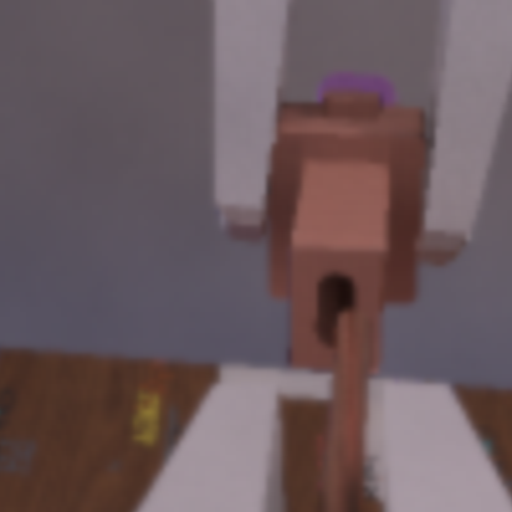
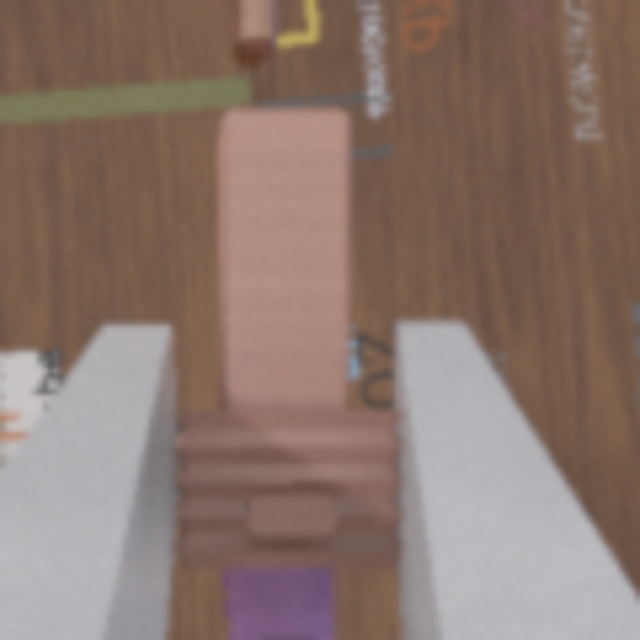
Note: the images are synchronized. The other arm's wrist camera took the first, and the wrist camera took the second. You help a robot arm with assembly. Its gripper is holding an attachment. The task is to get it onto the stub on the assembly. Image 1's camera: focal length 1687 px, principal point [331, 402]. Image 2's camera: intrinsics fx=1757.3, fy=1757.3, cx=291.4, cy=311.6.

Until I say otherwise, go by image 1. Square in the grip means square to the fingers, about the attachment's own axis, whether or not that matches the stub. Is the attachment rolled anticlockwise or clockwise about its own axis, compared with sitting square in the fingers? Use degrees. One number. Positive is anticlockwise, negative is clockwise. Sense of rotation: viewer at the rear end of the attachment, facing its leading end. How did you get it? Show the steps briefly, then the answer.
Across its leading end, its midline runs from [288, 308] to [382, 313]
Square in the fingers, that would run from [288, 305] to [382, 316]
So it's rolled about 5° clockwise
So: -5
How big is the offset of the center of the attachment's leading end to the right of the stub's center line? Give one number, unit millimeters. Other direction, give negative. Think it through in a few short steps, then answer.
Leading end at [335, 310], stub at [354, 341]
Gap along the axis ≈ 4.6 mm
Pushed straight on, it lands at [332, 336]
Its miss has a component of 21.8 px to the left
Scale that way ≈ 12.42 px/mm
Offset = 21.8 / 12.42 = 1.8 mm
So: -1.8
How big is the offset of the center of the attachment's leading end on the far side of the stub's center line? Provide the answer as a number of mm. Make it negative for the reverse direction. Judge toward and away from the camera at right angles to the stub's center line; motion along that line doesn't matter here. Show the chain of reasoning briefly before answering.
Image 1: leading end at [335, 310], stub at [354, 341]
Image 2: leading end at [280, 126], stub at [253, 59]
Let g be the gap along the axis, d the offset away from image 1's camera, and s the offset to the right in image 1
s ≈ -1.8 mm
In image 1 it looks 2.4 mm out along the axis: 0.46 g - 0.89 d - 0.01 s = 2.4
In image 2 it looks 4.4 mm out along the axis: 0.97 g + 0.23 d = 4.4
Solving: g = 4.6 mm, d = -0.3 mm
So: -0.3
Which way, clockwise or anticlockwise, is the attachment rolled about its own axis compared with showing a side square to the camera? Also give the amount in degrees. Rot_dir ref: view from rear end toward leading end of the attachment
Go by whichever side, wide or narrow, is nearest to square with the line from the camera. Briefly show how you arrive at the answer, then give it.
Across its leading end, its midline runs from [288, 308] to [382, 313]
Square to the camera, that would run from [288, 305] to [382, 315]
So it's rolled about 4° clockwise
So: clockwise, 4°
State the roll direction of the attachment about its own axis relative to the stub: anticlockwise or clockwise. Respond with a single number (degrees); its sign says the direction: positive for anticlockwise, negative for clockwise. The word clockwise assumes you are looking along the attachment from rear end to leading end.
3
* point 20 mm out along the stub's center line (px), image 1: [362, 241]
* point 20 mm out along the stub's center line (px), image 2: [254, 362]
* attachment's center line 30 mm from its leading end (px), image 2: [282, 589]
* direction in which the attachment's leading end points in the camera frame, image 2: [0.00, -1.00, 0.09]
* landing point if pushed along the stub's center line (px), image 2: [280, 58]
